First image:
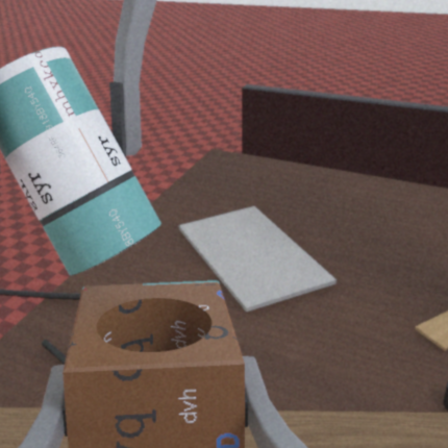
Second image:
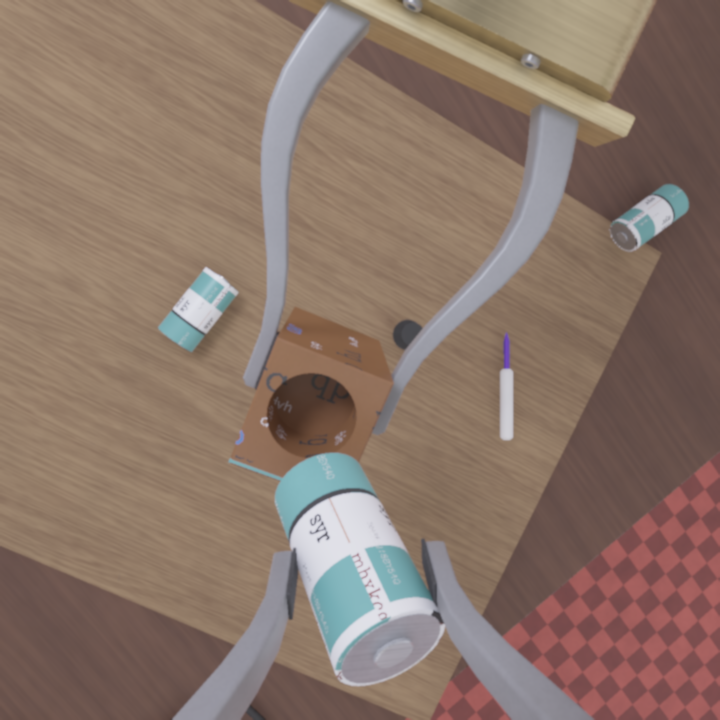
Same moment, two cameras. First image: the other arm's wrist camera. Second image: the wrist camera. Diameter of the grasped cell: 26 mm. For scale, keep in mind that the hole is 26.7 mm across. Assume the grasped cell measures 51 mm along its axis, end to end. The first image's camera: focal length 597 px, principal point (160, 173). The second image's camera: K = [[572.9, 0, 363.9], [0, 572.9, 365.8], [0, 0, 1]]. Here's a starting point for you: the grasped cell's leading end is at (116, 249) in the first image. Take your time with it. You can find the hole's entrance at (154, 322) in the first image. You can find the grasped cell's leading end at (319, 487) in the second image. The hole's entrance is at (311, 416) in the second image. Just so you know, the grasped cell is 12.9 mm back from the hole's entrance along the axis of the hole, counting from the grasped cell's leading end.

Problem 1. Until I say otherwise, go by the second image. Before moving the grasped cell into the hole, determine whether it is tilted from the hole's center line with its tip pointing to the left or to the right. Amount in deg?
Left, 22°
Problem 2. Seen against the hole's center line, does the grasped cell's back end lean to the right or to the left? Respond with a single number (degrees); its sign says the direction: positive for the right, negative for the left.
22
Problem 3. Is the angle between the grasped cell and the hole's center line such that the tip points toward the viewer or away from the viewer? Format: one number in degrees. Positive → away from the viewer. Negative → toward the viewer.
-19
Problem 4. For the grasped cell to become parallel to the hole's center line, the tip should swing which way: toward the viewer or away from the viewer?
Away
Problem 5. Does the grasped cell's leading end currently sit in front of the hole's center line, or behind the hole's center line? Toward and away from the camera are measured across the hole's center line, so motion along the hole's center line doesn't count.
Behind
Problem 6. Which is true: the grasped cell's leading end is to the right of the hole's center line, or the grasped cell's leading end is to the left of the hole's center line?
Right
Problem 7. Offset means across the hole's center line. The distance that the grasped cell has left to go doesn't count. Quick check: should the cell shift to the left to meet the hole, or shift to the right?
It should shift to the left.
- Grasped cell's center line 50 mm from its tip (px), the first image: (18, 73)
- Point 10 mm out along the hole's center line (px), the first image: (152, 282)
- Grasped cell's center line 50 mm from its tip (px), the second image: (392, 649)
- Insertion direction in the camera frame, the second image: [-0.04, -0.24, 0.97]
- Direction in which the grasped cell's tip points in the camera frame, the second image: [-0.37, -0.54, 0.75]
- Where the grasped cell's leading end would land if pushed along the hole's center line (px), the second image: (321, 468)
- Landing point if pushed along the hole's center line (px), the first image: (118, 297)
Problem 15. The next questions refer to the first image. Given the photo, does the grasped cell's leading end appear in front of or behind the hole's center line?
Behind
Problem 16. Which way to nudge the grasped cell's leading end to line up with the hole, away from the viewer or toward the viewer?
Toward
